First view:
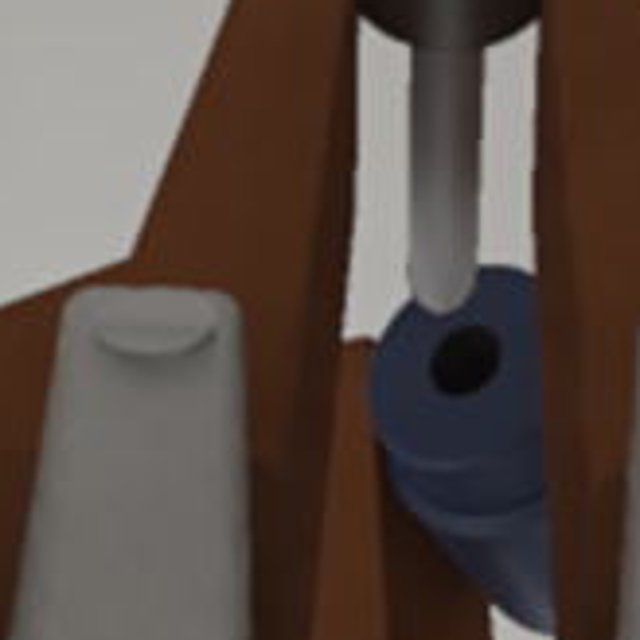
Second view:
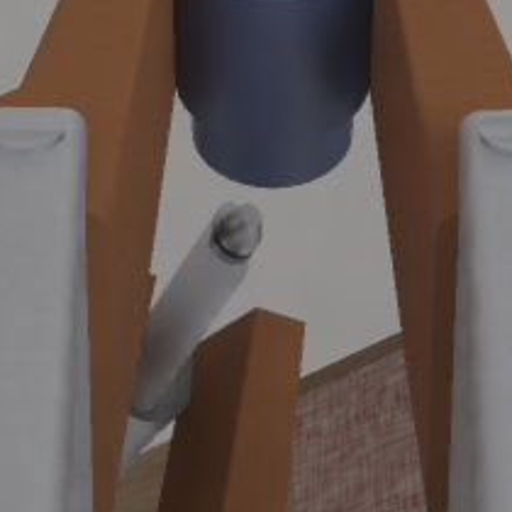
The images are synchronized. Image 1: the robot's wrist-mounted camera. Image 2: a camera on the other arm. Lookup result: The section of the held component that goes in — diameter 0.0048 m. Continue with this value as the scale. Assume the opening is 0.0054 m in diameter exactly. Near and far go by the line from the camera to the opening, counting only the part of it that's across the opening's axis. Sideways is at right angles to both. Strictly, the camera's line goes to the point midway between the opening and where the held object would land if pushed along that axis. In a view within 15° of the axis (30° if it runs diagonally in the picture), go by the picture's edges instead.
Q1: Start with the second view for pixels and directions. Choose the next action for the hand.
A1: Swing the held component's rear end 24 degrees right and 8 degrees toward the camera, pivoting on its tip. Move the held component 2.2 mm right and 1.5 mm away from the camera. Then push it straight in.

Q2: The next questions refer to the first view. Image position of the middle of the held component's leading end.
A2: (441, 303)

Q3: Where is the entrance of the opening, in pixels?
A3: (465, 360)

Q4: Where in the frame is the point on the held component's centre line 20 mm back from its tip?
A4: (446, 86)

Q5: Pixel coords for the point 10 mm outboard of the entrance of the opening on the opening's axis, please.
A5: (407, 284)

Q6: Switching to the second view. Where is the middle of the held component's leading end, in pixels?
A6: (250, 214)

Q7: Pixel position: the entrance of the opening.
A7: (272, 132)

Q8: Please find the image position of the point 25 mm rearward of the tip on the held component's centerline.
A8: (157, 349)

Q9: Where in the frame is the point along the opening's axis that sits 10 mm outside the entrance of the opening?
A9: (271, 209)

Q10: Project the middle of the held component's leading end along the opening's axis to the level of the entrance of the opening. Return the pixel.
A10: (250, 143)

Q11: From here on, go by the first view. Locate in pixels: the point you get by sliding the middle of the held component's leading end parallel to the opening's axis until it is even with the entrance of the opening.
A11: (494, 373)

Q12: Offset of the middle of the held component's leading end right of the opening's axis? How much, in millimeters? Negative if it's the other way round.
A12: 1.0

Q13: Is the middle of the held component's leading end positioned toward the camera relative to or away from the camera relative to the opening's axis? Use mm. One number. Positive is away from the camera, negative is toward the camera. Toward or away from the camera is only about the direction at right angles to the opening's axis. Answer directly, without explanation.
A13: -2.4

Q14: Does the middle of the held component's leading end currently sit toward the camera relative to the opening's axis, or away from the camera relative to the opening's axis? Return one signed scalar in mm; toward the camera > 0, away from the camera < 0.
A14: 2.4
